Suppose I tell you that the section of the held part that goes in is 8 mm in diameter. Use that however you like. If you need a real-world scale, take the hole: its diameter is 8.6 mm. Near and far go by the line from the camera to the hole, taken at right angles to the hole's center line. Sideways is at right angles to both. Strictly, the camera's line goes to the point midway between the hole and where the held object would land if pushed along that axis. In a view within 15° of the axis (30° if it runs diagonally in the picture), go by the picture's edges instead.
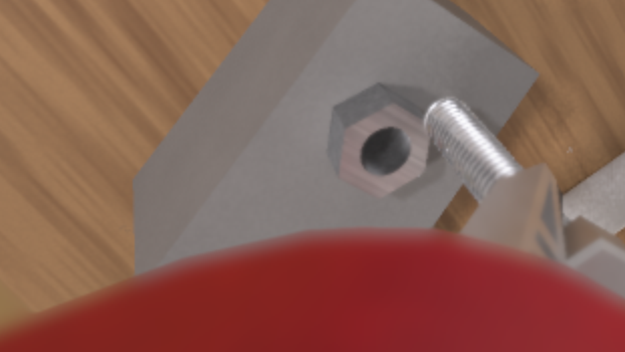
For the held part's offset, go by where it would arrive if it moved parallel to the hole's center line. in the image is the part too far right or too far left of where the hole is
too far right
